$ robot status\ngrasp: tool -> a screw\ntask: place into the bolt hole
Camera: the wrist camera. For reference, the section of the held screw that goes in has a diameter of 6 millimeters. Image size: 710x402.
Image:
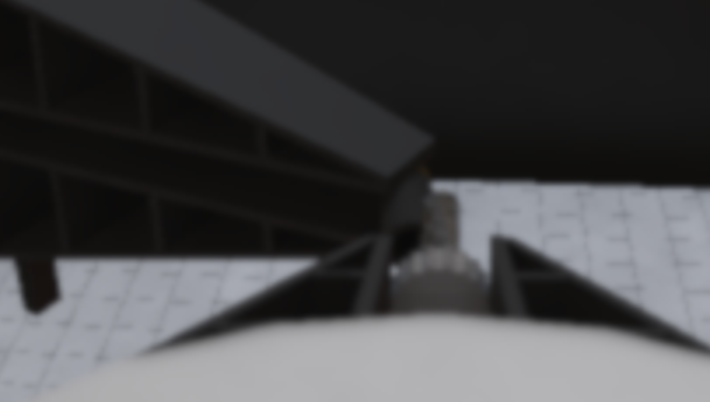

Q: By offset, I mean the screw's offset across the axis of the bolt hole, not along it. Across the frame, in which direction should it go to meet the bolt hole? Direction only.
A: left
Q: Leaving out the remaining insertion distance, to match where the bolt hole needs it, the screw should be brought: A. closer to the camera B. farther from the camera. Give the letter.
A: B
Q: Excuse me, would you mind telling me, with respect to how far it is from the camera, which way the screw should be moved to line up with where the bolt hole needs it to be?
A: Farther from the camera
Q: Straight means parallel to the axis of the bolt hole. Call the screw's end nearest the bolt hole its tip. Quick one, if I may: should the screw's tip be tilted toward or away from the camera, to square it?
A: Toward
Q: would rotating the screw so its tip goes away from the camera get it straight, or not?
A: no
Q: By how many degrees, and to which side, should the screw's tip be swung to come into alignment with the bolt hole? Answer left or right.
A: 5 degrees, left
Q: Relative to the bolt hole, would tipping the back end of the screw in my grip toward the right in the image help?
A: Yes
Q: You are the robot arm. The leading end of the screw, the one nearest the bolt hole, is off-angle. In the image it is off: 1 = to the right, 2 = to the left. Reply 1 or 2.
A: 1
